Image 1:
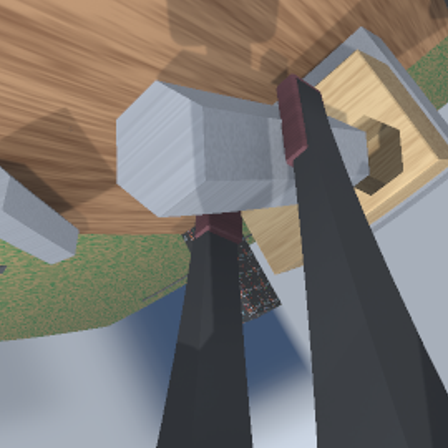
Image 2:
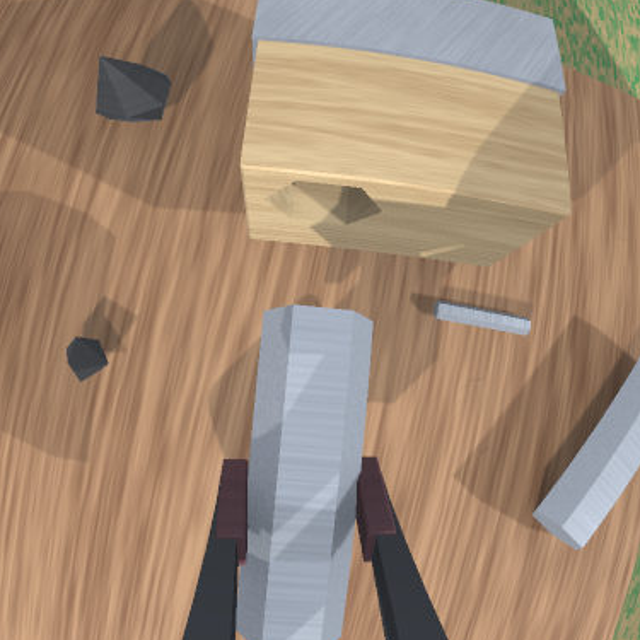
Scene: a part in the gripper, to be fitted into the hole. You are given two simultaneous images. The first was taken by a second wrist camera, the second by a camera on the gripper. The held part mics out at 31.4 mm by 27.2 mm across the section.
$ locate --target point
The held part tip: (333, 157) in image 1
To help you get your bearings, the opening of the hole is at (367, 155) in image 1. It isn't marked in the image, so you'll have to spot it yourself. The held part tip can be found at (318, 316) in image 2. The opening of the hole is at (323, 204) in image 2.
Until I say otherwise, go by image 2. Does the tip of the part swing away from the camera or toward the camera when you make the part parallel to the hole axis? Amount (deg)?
0.0°

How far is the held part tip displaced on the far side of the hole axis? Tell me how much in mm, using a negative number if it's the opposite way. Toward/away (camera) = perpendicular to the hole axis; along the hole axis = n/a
0

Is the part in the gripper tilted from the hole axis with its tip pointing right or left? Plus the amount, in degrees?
0.0°
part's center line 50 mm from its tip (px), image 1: (262, 155)
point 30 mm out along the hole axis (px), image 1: (339, 154)
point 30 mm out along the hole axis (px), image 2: (315, 302)
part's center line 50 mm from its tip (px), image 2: (302, 492)
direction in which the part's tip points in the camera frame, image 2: [0.09, -0.99, 0.10]
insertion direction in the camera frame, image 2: [0.09, -0.99, 0.11]
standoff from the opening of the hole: 34 mm
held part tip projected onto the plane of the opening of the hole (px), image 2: (327, 204)
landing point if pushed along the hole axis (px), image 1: (366, 157)
